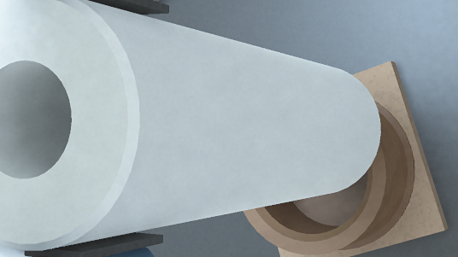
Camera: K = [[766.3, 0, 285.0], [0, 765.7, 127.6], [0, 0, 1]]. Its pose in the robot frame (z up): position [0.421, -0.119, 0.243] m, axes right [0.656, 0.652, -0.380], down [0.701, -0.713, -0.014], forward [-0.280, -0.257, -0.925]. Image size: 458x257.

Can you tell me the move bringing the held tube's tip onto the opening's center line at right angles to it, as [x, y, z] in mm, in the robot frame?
[3.4, -14.4, 0.0]
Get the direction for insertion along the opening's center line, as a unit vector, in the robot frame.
[0.00, 0.00, -1.00]
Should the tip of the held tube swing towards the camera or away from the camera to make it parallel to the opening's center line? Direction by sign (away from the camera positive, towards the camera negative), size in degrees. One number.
0
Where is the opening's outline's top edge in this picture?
[304, 112]
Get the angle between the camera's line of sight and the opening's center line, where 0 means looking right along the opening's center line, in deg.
21
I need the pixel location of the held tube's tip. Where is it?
[318, 129]
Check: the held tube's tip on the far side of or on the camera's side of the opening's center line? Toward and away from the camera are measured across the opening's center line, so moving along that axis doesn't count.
camera's side
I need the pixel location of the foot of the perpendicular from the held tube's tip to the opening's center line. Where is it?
[291, 175]
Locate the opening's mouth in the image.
[306, 173]
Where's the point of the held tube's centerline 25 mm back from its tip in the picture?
[283, 128]
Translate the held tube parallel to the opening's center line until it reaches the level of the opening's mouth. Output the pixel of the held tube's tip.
[332, 130]
